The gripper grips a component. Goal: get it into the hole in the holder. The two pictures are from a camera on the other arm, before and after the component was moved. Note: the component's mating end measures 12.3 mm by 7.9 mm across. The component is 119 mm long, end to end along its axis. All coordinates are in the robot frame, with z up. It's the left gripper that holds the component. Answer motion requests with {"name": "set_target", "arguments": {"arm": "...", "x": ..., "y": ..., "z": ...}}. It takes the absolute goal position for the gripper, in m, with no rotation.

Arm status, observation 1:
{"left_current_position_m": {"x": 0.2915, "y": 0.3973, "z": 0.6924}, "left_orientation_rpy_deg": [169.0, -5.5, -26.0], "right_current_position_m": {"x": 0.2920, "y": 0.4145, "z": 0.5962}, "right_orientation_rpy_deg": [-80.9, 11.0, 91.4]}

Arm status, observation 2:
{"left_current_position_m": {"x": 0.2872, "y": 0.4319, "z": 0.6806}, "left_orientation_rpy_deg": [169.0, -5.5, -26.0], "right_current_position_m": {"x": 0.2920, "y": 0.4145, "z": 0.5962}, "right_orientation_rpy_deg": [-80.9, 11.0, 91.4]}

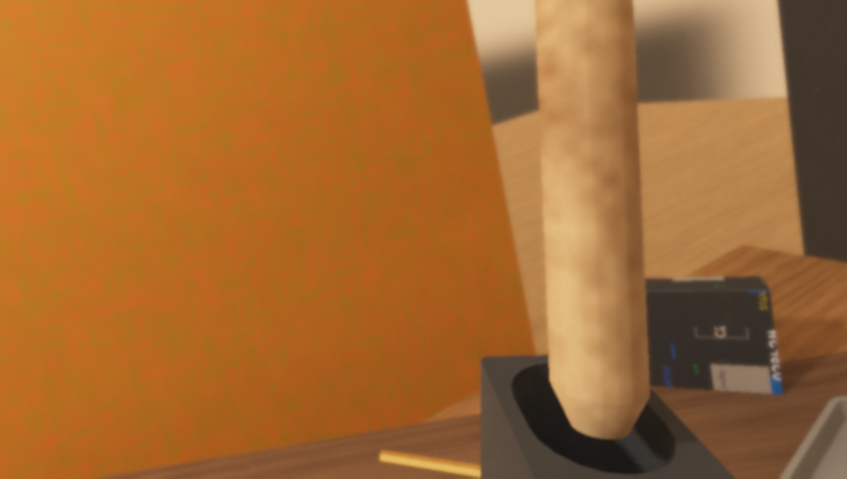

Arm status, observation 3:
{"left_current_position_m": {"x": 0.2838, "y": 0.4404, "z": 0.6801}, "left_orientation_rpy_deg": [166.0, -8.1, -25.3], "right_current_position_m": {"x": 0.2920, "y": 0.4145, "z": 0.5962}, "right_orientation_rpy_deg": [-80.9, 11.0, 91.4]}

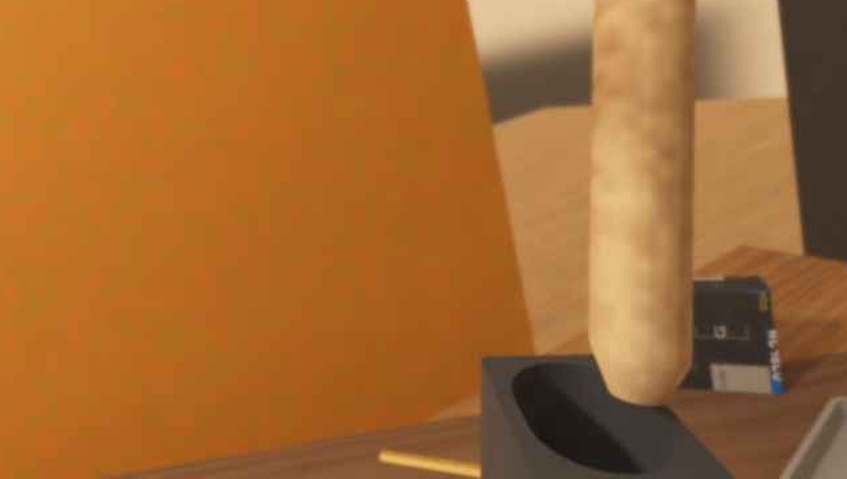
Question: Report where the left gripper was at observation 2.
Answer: {"x": 0.2872, "y": 0.4319, "z": 0.6806}

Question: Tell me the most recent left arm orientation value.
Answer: [166.0, -8.1, -25.3]

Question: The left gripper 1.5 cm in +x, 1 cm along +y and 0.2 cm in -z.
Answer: {"name": "set_target", "arguments": {"arm": "left", "x": 0.2988, "y": 0.4504, "z": 0.6781}}
